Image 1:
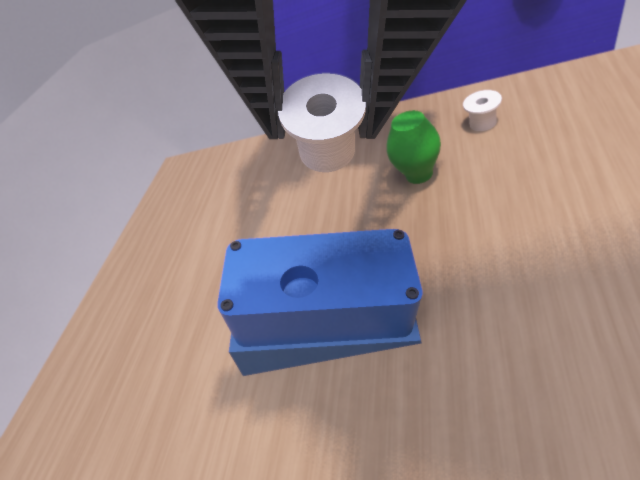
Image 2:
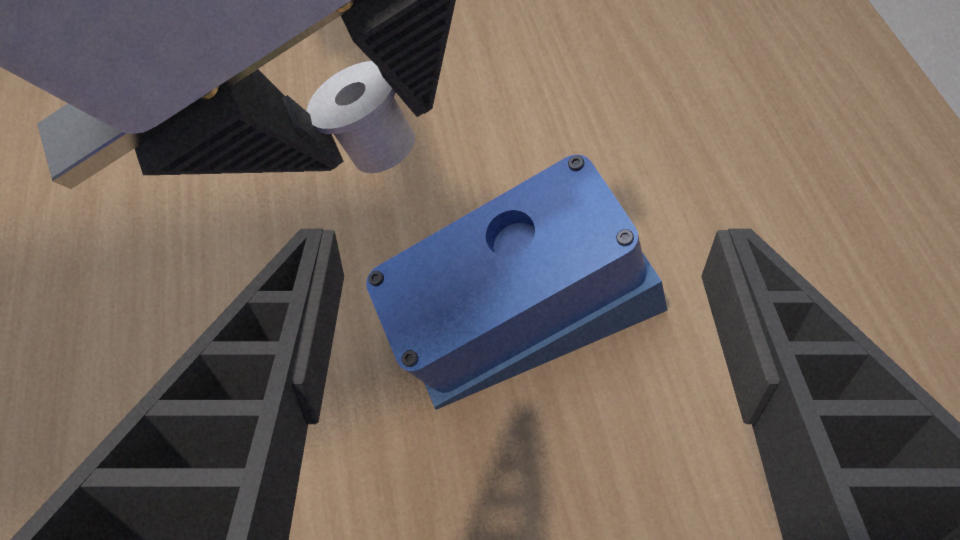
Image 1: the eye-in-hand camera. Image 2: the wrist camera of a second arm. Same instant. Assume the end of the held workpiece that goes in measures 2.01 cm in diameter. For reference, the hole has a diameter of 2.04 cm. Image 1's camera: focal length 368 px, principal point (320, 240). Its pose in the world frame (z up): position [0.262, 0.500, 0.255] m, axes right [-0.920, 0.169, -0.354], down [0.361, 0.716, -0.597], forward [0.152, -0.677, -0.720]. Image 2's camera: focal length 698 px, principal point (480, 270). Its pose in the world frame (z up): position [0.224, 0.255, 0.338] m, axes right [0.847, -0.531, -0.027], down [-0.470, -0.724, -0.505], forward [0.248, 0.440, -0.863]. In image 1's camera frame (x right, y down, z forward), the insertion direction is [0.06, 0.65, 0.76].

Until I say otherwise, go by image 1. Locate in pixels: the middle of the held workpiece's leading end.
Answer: (327, 149)
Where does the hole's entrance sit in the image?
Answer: (299, 281)
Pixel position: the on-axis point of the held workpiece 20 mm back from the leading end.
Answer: (321, 107)
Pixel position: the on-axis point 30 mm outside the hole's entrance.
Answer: (292, 245)
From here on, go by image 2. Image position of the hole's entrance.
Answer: (510, 233)
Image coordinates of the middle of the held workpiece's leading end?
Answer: (384, 148)
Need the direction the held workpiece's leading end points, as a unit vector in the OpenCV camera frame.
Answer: [0.35, 0.58, 0.73]
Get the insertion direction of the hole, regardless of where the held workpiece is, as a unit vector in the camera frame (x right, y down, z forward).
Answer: [0.29, 0.38, 0.88]
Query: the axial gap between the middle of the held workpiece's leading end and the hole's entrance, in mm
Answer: 81.8 mm
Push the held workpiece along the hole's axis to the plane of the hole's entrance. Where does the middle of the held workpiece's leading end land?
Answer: (469, 256)
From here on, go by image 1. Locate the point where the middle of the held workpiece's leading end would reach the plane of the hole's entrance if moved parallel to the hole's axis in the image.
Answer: (334, 278)
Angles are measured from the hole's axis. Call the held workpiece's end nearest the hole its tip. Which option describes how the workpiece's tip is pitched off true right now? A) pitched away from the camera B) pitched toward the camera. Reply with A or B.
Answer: A
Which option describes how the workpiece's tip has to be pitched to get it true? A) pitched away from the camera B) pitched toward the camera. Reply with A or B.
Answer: B
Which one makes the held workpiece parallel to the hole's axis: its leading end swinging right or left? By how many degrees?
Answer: Left, 4 degrees
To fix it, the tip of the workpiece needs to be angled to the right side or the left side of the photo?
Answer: It needs to be angled to the left side.
